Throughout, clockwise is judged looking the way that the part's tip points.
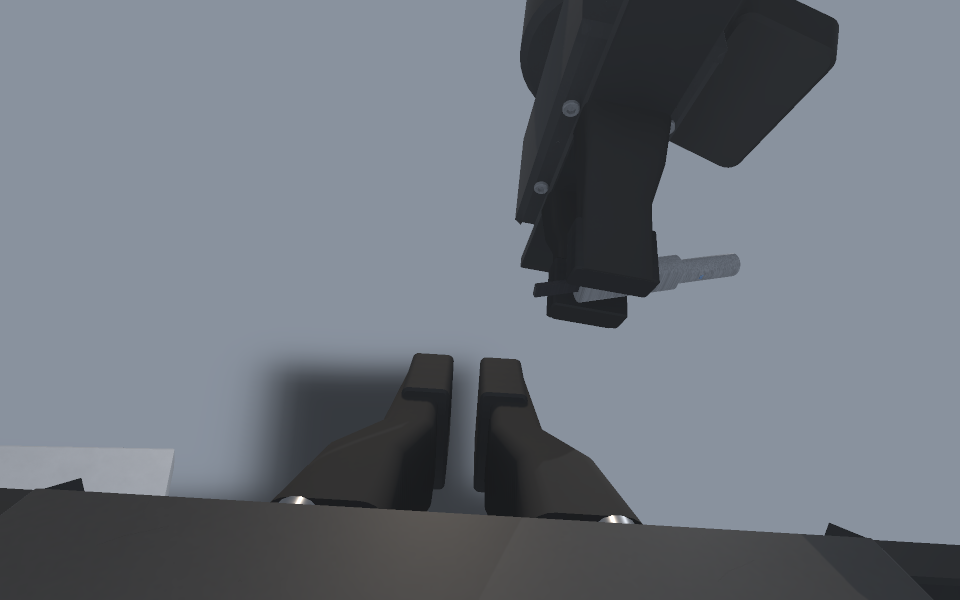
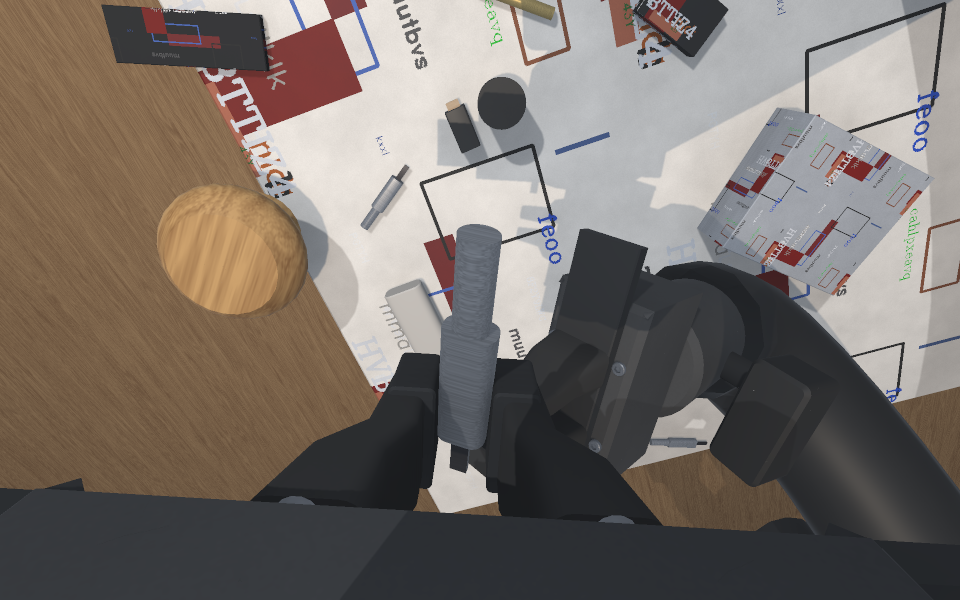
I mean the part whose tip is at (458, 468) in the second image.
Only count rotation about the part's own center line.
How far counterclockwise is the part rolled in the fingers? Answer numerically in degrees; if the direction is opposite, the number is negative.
-16.1

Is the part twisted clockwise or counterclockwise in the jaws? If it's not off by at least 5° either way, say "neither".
clockwise
